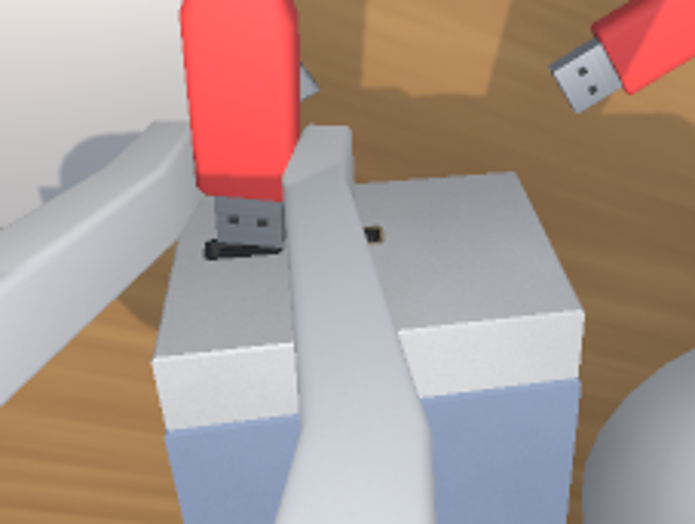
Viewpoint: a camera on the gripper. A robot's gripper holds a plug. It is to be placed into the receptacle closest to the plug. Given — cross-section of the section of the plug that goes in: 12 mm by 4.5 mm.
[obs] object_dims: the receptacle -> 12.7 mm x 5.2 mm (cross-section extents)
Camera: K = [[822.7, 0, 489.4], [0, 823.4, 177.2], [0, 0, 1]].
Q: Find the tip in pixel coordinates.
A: [252, 238]
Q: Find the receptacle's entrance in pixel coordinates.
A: [244, 246]
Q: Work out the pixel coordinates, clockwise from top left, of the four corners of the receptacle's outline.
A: [210, 242], [278, 236], [278, 251], [208, 257]
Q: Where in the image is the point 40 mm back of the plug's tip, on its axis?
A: [241, 43]
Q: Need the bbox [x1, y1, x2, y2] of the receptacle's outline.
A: [208, 236, 278, 257]
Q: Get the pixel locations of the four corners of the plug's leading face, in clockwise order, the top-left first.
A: [223, 228], [287, 234], [282, 249], [217, 242]
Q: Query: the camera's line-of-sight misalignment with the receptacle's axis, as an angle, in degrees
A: 57 deg
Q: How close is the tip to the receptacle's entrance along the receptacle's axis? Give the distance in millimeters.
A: 2 mm
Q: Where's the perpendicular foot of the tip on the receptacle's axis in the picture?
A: [242, 236]
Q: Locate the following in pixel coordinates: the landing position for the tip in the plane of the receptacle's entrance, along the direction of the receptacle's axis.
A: [254, 248]
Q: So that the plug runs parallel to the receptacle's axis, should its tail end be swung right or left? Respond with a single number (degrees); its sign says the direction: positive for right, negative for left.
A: -3
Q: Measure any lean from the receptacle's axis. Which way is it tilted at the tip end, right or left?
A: left
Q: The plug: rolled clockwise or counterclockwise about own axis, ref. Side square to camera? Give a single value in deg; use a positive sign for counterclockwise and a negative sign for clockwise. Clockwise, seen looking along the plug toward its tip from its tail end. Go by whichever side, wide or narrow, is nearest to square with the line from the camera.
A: -16
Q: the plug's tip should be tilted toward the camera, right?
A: yes
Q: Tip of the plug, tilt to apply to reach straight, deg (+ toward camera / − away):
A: 5°
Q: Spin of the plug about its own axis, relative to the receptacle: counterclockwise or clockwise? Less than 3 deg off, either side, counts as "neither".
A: clockwise
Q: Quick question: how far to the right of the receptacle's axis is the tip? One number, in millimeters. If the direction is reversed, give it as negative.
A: 2
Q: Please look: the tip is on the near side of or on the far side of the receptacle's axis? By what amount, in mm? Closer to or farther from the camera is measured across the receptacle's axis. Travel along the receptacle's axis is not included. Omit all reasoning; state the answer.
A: near side, 1 mm
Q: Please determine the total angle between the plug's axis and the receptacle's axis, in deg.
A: 6 deg
